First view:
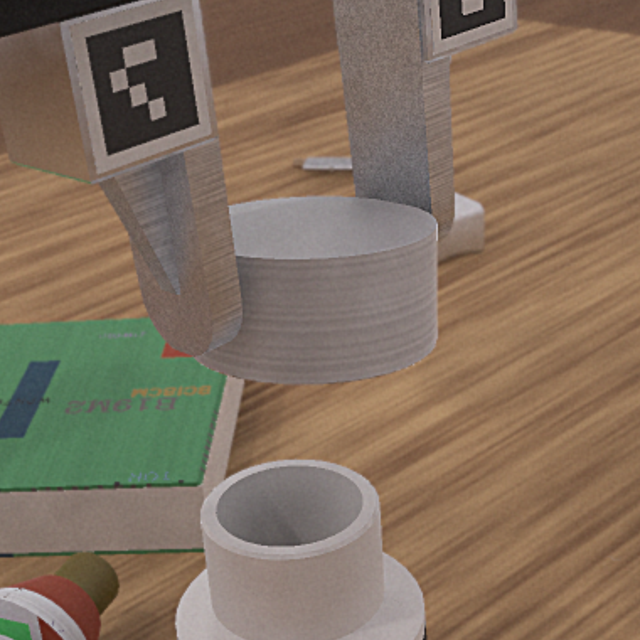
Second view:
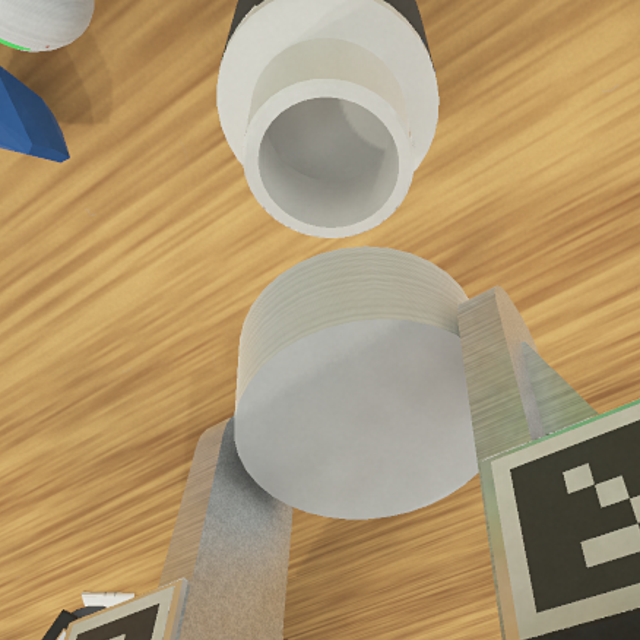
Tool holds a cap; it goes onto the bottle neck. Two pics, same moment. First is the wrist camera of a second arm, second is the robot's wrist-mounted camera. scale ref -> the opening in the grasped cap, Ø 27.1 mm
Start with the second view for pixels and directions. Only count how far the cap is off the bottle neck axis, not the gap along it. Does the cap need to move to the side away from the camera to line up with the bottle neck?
No
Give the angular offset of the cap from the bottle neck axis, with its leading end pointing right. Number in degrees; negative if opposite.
-4
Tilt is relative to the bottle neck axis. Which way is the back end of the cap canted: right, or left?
It's canted right.
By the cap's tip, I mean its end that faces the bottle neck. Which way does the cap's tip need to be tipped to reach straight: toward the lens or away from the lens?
Toward the lens, by 6°.
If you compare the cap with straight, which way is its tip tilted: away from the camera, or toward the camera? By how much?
Away from the camera, 6 degrees
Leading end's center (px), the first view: (311, 341)
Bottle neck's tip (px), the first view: (289, 504)
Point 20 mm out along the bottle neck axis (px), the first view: (277, 383)
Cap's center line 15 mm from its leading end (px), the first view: (308, 228)
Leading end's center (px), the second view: (361, 352)
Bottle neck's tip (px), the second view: (329, 167)
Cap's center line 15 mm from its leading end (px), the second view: (373, 429)
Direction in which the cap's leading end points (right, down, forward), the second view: [-0.13, -0.65, 0.75]
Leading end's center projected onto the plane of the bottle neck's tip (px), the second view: (355, 224)
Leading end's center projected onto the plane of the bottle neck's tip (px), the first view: (327, 538)
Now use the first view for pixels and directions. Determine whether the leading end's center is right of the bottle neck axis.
Yes
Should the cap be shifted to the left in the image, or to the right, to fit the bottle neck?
It should be shifted to the left.
